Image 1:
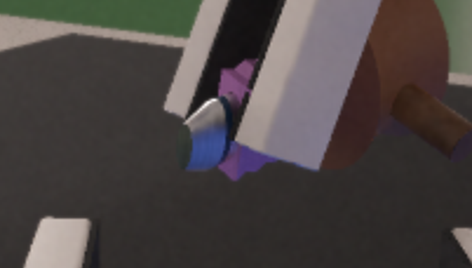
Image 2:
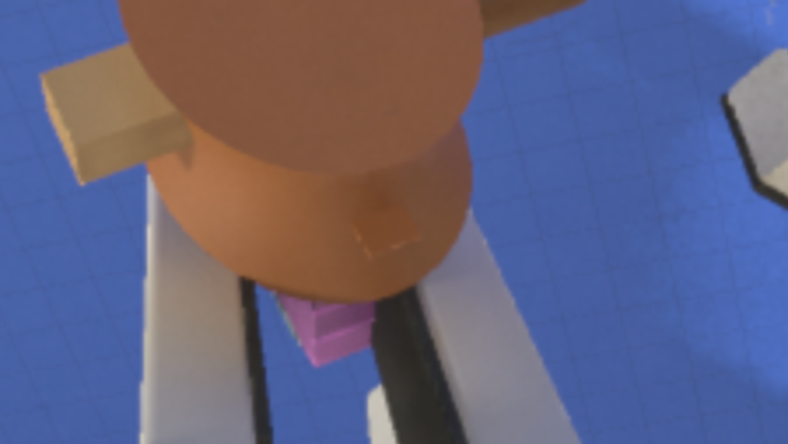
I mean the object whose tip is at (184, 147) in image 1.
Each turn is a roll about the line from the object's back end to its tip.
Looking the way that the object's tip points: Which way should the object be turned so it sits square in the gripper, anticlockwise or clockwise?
clockwise
